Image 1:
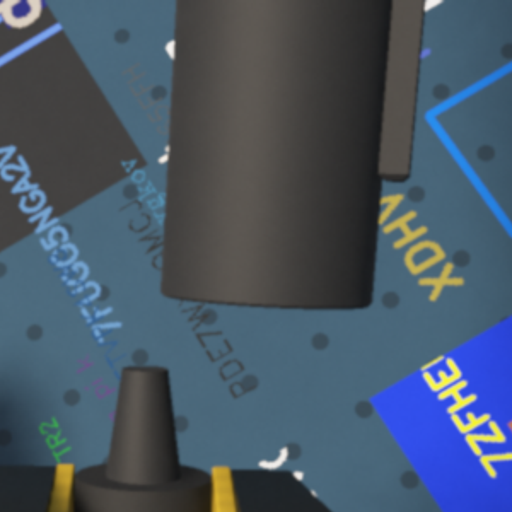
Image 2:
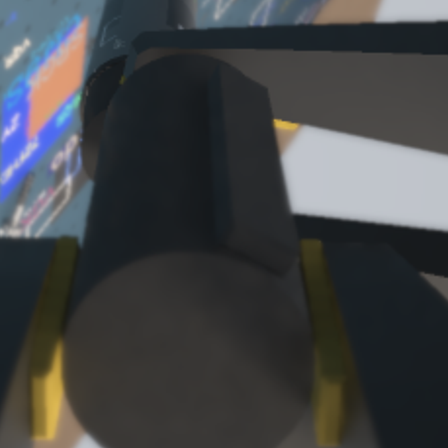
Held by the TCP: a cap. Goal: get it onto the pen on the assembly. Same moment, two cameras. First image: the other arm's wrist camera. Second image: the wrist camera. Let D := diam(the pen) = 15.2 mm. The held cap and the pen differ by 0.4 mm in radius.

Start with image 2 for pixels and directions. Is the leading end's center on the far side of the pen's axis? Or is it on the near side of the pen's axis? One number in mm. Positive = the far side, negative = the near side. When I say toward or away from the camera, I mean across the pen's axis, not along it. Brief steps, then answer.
Image 2: leading end at (187,133), pen at (127,183)
Image 1: leading end at (264,300), pen at (145,368)
Let g be the gap along the axis, d the offset away from image 2's camera, and s the offset to the right in image 2
s ≈ 6.7 mm
In image 2 it looks -6.7 mm out along the axis: 0.39 g + 0.92 d - 0.05 s = -6.7
In image 1 it looks 6.5 mm out along the axis: 0.99 g - 0.02 d - 0.13 s = 6.5
Solving: g = 7.2 mm, d = -10.0 mm
Final answer: -10.0
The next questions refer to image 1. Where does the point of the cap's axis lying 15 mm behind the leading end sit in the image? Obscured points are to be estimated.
(276,134)
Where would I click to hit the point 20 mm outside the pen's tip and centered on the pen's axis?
(148,160)
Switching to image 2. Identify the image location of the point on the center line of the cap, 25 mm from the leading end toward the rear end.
(187,214)
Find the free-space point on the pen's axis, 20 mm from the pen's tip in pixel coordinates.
(118,254)
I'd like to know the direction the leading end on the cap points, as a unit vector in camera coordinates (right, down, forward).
[0.02, -0.35, 0.94]
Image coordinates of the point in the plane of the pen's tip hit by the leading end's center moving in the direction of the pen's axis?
(188,112)
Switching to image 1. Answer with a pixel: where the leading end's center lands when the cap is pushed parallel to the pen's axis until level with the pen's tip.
(262,377)
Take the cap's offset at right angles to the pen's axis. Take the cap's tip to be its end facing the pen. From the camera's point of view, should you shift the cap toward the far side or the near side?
The far side
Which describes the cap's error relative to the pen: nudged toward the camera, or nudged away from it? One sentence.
It's nudged toward the camera.
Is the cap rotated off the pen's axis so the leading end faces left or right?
Left
